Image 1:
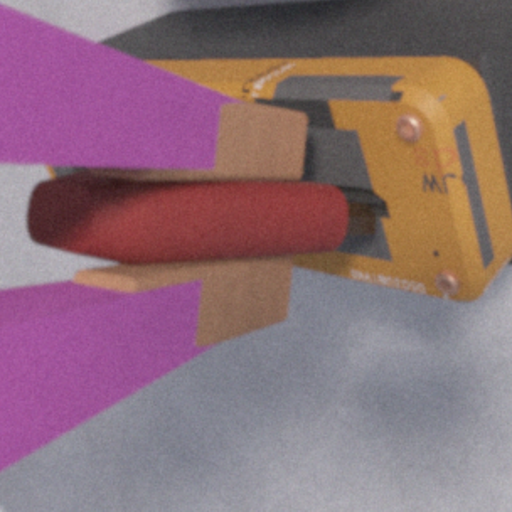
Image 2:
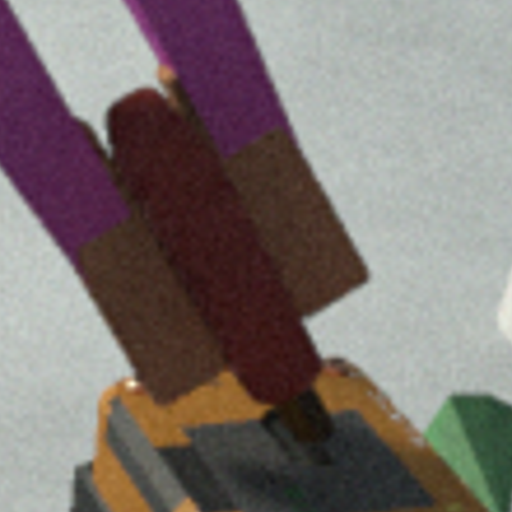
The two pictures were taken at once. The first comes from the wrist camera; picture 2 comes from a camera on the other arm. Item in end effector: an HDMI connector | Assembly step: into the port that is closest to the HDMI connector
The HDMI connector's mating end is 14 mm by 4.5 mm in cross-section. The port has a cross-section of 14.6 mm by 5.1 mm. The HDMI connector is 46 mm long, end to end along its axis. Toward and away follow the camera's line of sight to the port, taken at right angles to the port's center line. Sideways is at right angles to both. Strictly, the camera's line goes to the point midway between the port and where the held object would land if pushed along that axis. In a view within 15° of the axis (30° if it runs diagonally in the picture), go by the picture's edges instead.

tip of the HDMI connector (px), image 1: (342, 213)
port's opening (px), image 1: (351, 200)
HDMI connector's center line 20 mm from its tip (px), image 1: (245, 214)
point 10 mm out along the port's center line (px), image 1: (311, 233)
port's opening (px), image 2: (292, 437)
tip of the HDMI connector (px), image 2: (300, 414)
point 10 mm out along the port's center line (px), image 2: (301, 364)
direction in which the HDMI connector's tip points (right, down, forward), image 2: [0.41, 0.77, 0.49]
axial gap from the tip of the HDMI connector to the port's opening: 2.9 mm
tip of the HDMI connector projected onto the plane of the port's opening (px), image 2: (297, 436)
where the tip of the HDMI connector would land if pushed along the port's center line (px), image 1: (353, 204)
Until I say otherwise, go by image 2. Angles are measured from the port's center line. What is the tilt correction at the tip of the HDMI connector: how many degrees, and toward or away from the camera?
15° toward the camera
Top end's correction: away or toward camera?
away
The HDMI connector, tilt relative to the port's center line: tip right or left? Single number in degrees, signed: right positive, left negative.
27
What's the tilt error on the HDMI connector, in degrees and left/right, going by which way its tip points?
27° right
